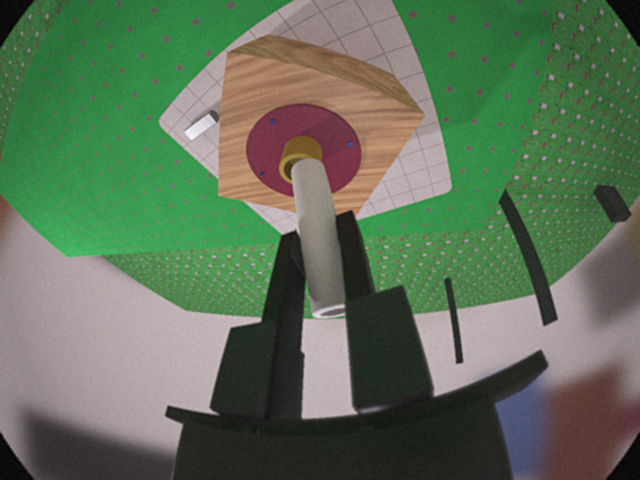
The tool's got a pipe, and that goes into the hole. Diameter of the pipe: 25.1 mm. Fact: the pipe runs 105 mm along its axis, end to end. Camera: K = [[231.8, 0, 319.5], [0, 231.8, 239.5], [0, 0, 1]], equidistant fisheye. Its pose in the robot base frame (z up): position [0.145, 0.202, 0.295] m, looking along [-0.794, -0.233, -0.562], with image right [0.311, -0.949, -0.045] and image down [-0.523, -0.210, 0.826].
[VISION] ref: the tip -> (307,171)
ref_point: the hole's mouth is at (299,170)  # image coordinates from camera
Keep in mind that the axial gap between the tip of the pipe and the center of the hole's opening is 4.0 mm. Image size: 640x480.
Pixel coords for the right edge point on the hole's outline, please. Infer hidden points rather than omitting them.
(315,173)
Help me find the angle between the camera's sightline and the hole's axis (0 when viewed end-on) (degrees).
39 degrees
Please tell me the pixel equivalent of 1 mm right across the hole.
1.3
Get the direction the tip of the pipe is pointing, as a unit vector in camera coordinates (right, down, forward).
[-0.17, -0.85, 0.50]
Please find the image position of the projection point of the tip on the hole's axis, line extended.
(299,174)
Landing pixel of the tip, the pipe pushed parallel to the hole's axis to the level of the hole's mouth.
(308,168)
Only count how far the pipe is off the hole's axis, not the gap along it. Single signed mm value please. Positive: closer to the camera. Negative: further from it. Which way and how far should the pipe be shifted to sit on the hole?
-4
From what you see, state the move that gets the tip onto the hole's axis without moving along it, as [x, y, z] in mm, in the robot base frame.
[-4.7, 5.6, 0.0]
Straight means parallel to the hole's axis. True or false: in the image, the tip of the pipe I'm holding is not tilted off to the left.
False
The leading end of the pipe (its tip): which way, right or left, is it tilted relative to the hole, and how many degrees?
Left, 13°
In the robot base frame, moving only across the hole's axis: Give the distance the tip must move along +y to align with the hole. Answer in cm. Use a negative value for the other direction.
+0.6
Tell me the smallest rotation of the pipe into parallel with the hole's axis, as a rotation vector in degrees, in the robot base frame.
[-13, 0, 0]
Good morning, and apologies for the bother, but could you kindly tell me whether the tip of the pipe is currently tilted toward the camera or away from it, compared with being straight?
Toward
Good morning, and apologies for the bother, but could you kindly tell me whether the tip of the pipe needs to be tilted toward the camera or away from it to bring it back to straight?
Away
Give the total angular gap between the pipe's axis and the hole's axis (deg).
13 degrees
